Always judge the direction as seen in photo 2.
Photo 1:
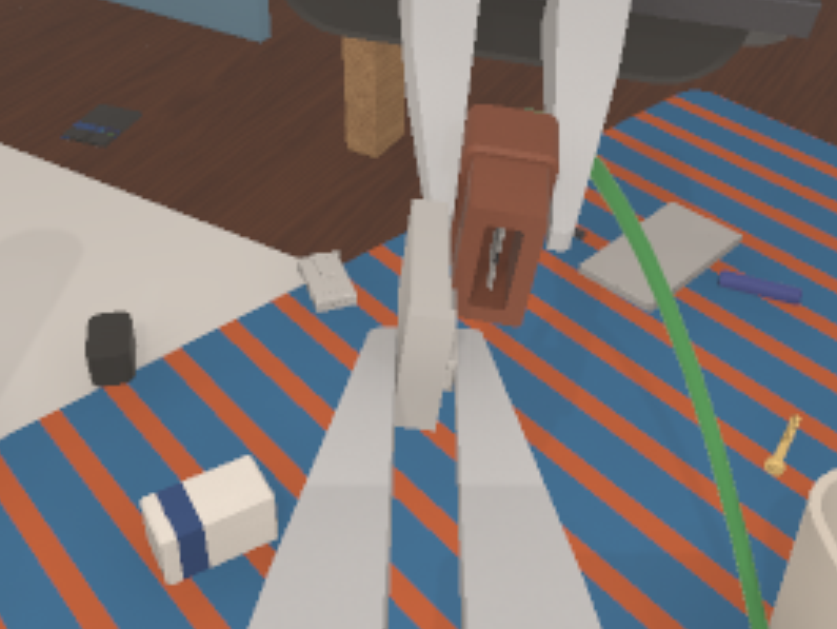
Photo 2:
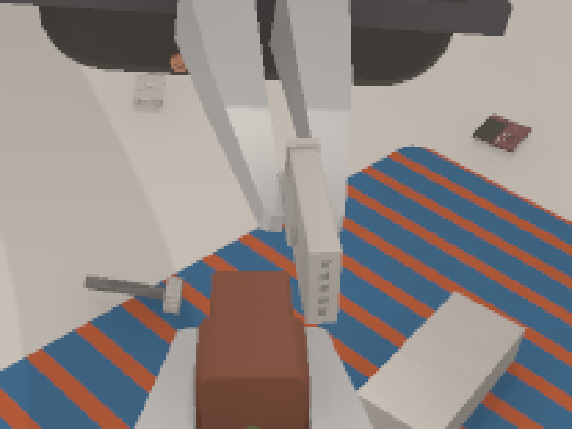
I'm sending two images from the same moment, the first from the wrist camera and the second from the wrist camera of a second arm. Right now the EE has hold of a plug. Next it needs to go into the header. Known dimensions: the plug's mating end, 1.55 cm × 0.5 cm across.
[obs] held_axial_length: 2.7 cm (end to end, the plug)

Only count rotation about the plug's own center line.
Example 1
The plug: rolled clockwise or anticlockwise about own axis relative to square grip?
anticlockwise
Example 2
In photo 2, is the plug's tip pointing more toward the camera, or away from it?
toward
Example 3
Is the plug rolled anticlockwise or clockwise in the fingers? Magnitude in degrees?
anticlockwise, 8°
